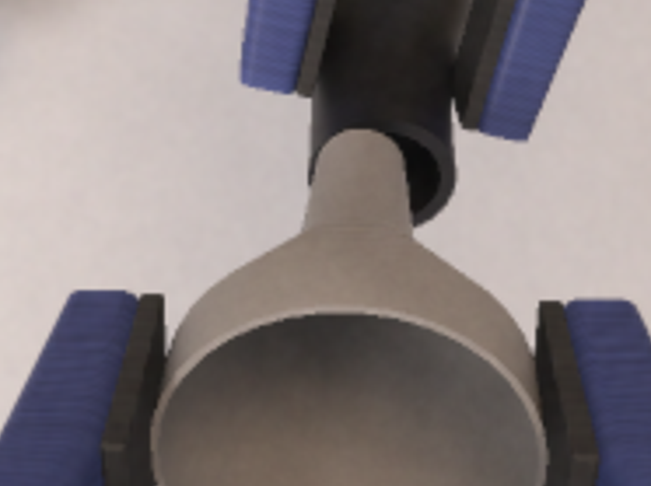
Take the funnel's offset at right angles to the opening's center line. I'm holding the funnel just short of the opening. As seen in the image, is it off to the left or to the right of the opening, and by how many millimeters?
To the left, 2.9 mm
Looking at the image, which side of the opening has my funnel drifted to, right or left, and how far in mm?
Left, 2.9 mm
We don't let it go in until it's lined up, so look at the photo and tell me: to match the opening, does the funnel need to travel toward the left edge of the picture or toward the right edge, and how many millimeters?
Toward the right edge, 2.9 mm
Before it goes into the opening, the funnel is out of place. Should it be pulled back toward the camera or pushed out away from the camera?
Pushed out
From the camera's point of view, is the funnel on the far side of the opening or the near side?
The near side
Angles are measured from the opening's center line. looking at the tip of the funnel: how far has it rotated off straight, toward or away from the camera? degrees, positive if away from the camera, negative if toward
+6.7°
